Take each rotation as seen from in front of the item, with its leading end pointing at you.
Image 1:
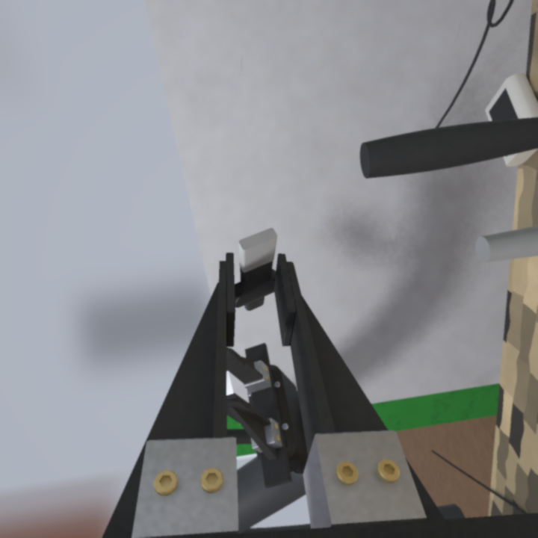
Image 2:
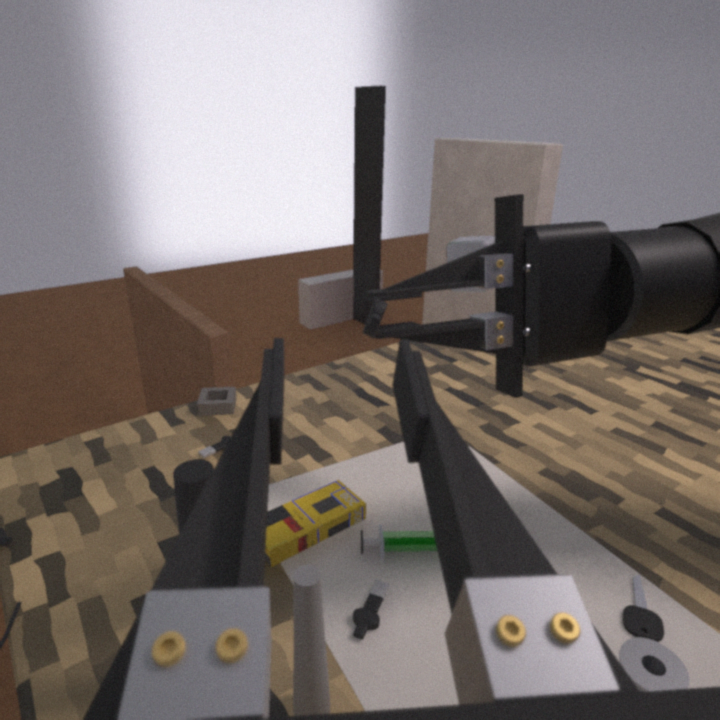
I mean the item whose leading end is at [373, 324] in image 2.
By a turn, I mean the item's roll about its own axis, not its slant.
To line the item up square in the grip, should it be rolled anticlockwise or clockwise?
anticlockwise

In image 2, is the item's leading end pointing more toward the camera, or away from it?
toward
